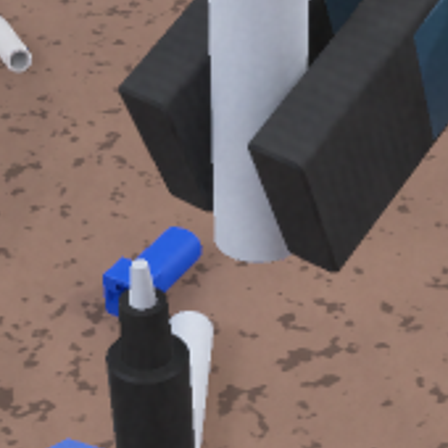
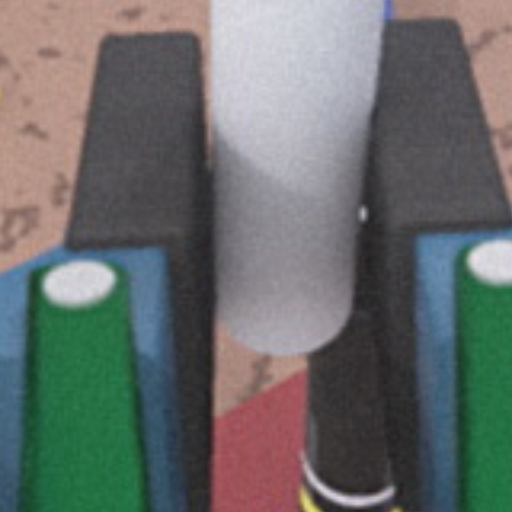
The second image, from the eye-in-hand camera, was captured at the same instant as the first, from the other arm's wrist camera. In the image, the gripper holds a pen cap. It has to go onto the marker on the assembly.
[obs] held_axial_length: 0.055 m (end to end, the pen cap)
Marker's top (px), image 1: (139, 264)
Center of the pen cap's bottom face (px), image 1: (259, 239)
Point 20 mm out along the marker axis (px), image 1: (129, 145)
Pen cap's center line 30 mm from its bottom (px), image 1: (258, 52)
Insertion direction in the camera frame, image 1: [0.05, 0.81, 0.59]
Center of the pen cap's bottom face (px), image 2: (282, 294)
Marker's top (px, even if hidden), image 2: (379, 166)
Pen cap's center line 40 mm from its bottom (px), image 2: (296, 17)
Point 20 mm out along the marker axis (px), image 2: (390, 31)
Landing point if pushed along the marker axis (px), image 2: (282, 296)
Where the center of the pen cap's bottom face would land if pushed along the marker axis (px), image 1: (259, 241)
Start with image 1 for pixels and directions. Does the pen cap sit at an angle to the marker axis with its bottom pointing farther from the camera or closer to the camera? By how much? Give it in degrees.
Closer, 2°
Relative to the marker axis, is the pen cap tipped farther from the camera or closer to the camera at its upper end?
Farther
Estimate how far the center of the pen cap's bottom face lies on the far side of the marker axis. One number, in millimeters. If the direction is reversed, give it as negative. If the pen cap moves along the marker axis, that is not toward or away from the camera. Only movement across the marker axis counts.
4
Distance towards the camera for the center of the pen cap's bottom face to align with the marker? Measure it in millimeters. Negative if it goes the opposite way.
4
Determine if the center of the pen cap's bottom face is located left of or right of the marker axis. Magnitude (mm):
Right, 18 mm
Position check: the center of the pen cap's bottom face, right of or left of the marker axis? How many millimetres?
Right, 18 mm
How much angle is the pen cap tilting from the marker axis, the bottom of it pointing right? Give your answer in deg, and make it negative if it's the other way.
-1
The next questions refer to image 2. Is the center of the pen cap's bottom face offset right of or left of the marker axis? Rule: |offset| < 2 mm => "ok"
Left
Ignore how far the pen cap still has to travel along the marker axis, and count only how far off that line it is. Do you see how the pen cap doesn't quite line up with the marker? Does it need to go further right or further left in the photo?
It needs to go further right.
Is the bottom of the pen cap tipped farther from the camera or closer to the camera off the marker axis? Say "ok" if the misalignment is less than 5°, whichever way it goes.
ok
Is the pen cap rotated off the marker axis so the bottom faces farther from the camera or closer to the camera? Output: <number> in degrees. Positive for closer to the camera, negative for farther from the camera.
-2
